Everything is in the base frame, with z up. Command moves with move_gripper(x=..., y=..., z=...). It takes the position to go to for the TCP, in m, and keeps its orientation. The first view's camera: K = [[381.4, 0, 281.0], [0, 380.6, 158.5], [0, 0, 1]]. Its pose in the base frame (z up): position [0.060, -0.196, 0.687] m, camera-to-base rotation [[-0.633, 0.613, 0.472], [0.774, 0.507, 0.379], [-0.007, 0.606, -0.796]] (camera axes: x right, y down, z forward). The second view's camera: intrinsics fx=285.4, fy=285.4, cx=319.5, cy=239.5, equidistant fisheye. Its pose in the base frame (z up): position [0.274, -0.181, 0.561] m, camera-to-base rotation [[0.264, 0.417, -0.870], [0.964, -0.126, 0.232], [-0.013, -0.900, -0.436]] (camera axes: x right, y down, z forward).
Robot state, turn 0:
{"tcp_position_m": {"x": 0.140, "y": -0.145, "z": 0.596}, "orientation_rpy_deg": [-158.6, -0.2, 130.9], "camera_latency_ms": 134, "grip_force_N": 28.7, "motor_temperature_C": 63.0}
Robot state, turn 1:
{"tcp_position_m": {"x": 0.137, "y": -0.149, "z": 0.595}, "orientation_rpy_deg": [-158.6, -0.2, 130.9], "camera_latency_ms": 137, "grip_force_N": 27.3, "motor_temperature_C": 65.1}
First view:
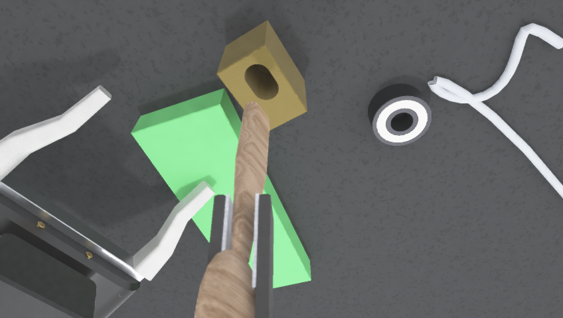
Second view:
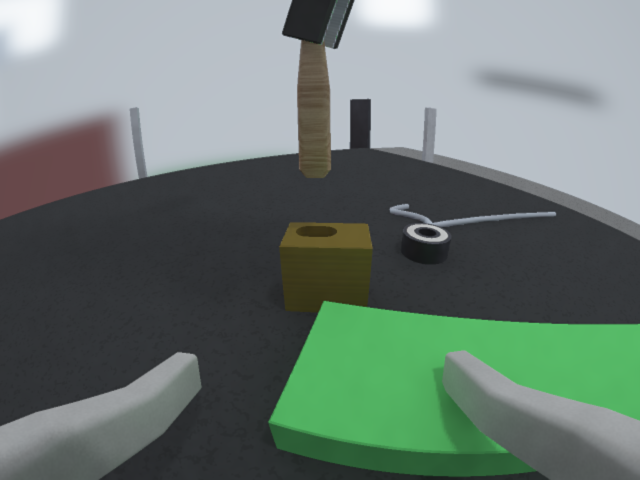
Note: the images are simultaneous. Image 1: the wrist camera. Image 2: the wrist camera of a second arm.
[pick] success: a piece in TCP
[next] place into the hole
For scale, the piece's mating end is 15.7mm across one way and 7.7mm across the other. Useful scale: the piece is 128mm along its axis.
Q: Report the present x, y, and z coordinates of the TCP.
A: {"x": 0.137, "y": -0.149, "z": 0.595}
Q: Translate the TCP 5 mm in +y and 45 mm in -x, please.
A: move_gripper(x=0.092, y=-0.144, z=0.595)
